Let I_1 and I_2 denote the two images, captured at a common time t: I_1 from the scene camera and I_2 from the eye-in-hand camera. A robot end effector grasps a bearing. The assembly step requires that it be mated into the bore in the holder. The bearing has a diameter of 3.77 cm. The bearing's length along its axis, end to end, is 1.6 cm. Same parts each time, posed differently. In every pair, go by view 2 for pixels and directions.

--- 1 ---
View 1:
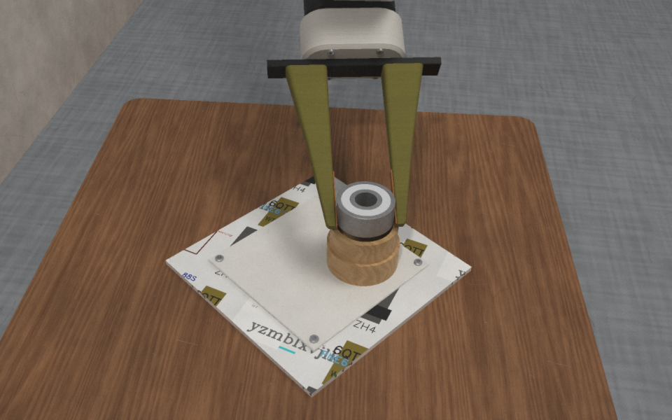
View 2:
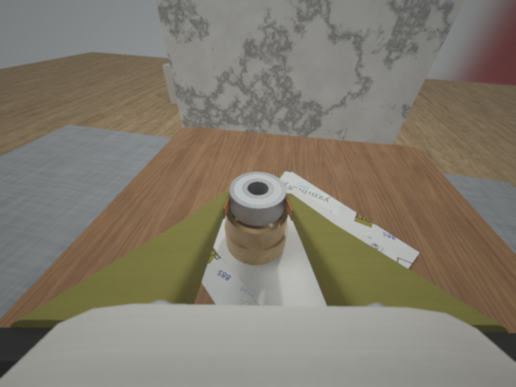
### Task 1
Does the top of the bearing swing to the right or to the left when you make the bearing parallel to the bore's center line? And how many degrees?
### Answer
0 degrees
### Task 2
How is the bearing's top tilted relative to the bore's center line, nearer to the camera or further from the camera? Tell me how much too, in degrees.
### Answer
0 degrees
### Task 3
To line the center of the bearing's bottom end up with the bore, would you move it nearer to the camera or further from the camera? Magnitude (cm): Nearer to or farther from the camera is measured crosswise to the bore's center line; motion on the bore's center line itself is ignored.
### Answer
0.00 cm
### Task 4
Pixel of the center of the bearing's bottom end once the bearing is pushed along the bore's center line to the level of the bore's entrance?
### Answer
(257, 208)

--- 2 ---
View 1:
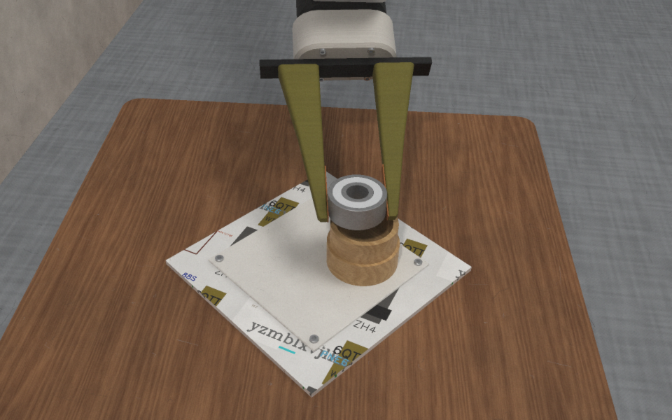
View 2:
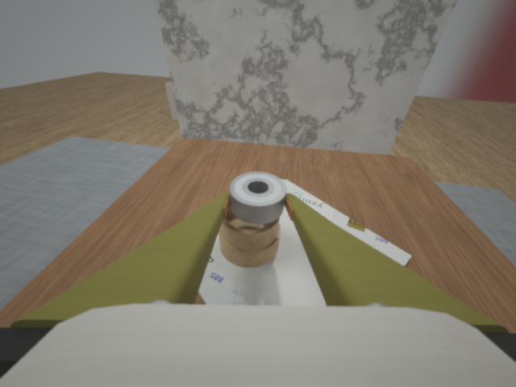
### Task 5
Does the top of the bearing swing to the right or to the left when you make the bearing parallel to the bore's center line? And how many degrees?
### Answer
0 degrees
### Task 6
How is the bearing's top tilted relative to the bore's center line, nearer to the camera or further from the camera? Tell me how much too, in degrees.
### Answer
1 degree nearer
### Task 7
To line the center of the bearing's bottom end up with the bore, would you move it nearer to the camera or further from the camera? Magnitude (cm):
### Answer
0.21 cm further
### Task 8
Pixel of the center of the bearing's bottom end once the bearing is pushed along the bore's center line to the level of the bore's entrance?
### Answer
(256, 212)

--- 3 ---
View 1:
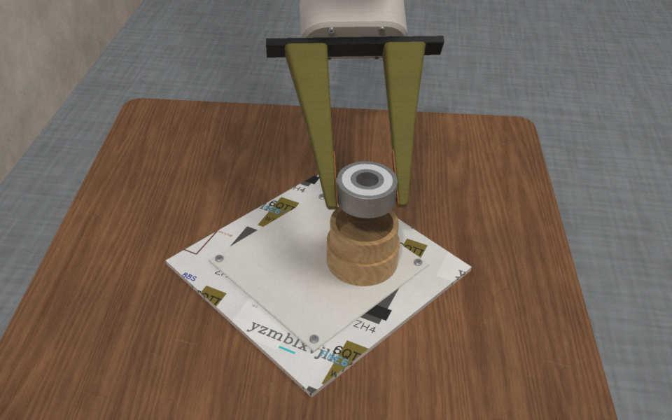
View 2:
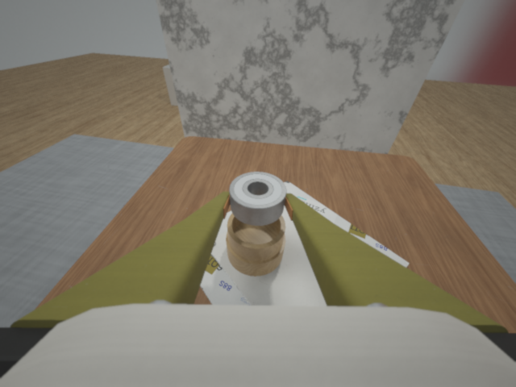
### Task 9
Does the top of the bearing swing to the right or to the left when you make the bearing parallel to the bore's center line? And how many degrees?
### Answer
0 degrees
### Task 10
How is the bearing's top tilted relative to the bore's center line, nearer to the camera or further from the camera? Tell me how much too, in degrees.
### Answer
0 degrees
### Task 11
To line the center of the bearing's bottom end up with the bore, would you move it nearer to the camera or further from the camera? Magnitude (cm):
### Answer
0.00 cm
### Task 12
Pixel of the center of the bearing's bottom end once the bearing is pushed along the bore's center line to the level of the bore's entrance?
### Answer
(256, 223)

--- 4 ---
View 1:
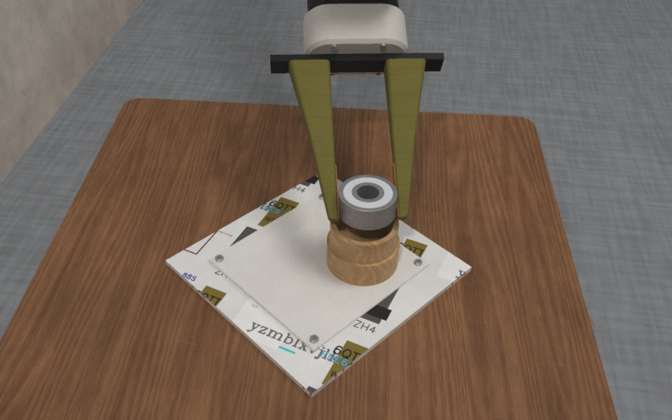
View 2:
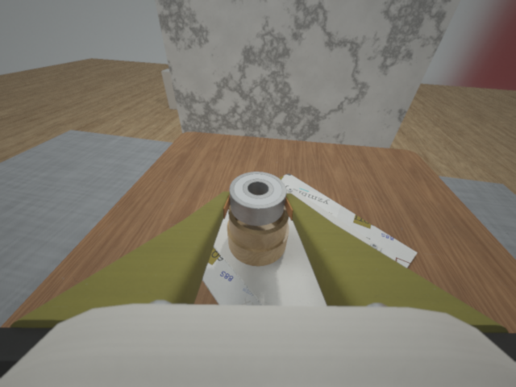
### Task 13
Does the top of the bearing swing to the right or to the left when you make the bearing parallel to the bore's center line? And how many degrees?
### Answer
1 degree left
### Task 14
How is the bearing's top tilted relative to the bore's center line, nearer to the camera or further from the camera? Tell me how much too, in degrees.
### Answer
1 degree nearer
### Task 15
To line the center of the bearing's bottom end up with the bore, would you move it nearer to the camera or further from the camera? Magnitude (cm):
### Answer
0.22 cm further
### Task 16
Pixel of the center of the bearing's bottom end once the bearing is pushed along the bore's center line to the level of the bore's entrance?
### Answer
(256, 212)

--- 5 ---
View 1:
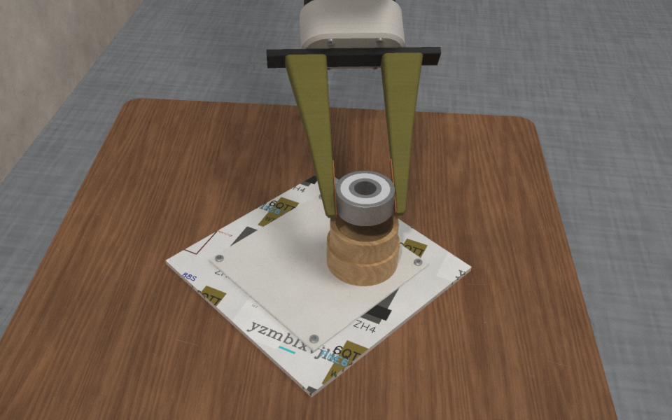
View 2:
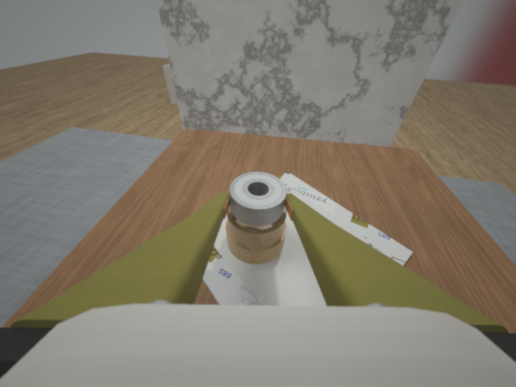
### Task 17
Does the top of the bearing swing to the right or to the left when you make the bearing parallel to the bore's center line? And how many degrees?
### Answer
1 degree left
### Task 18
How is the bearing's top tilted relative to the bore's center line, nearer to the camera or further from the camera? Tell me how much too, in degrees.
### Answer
1 degree nearer
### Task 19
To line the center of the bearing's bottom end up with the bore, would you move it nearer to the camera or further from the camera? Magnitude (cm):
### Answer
0.43 cm further
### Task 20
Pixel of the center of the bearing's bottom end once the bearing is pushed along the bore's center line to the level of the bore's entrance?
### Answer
(256, 214)

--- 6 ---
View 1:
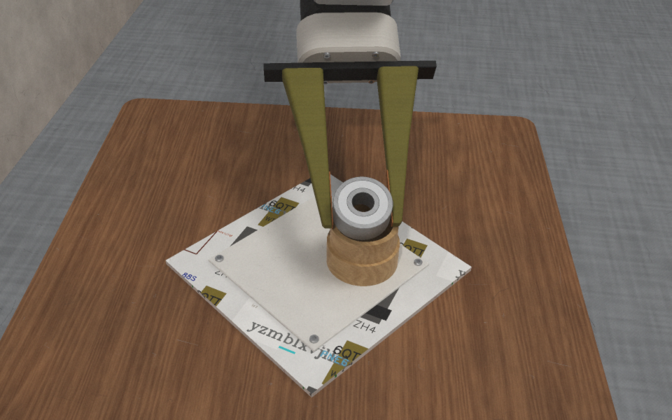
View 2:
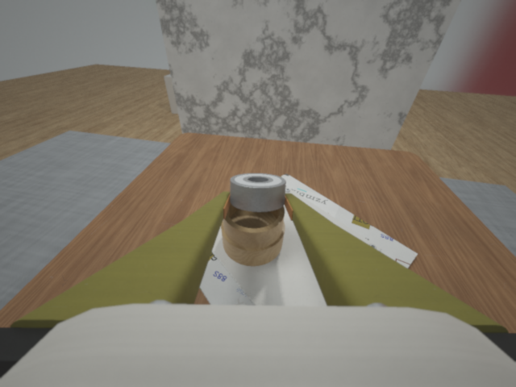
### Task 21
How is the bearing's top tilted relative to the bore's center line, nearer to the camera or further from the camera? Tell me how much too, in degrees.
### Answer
20 degrees further
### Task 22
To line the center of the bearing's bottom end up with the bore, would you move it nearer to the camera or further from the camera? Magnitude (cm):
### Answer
0.01 cm nearer
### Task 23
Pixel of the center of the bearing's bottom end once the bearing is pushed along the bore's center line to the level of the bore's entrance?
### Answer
(257, 208)
